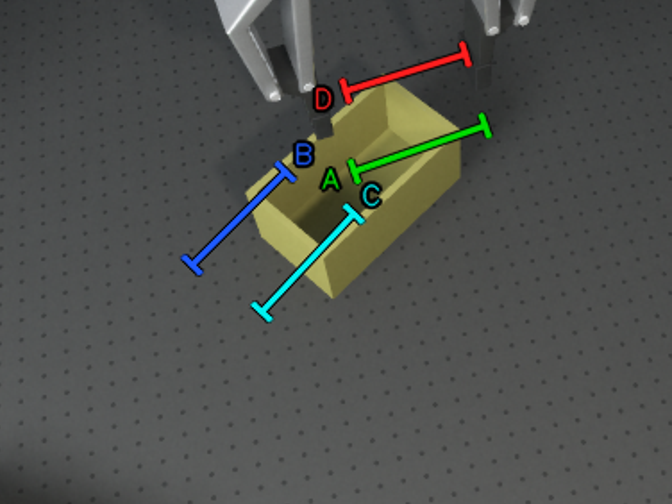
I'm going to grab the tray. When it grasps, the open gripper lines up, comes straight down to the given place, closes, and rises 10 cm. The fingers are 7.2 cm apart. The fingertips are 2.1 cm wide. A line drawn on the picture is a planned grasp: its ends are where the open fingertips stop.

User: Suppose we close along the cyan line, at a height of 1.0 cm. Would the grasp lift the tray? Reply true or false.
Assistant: true
